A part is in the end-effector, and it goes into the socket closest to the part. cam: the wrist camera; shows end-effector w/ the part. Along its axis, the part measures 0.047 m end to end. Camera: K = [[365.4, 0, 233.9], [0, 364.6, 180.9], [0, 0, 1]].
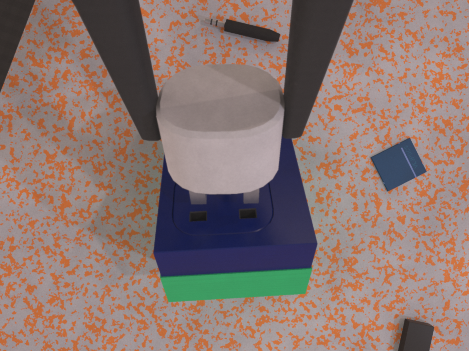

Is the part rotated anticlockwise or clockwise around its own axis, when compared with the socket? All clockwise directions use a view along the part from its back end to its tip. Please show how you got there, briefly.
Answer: Across its tip, its midline runs from [193, 184] to [257, 183]
Matched to the socket, that would run from [193, 186] to [257, 182]
So it's rolled about 3° clockwise
Answer: clockwise
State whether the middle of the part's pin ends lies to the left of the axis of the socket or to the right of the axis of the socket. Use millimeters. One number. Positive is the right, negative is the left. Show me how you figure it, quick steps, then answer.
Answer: Tip at [225, 184], socket at [222, 198]
Gap along the axis ≈ 9.2 mm
Pushed straight in, it lands at [225, 197]
Its miss has a component of 3.6 px to the right
Scale that way ≈ 2.17 px/mm
Offset = 3.6 / 2.17 = 1.7 mm
Answer: +1.7
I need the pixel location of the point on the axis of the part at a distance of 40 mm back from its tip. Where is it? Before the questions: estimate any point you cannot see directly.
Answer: [221, 110]
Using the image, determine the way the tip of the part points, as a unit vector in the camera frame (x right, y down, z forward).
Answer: [0.02, 0.68, 0.74]
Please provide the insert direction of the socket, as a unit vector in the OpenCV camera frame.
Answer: [0.02, 0.68, 0.74]
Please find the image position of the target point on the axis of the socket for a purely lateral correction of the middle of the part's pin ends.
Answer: [221, 185]
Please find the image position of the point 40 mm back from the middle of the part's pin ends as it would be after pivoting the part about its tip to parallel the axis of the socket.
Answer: [221, 110]
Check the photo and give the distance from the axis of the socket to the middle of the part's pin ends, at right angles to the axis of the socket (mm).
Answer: 1.7 mm
